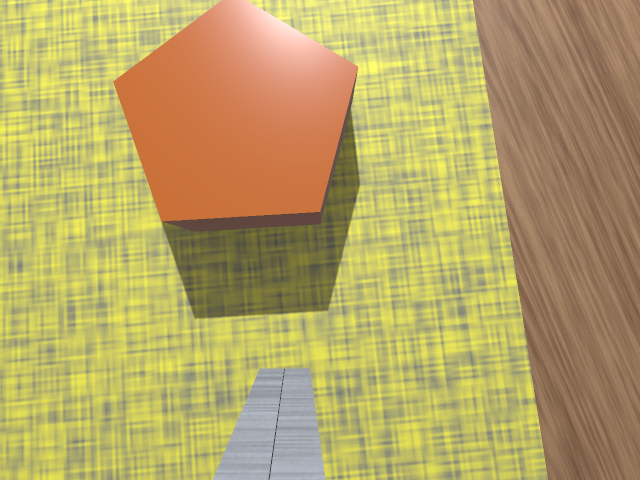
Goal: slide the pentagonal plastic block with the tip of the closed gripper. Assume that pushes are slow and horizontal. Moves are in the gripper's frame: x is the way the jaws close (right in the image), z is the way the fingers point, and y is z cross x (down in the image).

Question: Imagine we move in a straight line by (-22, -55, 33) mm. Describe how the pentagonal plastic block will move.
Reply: It slides, and turns clockwise by about 10° (seen from above).
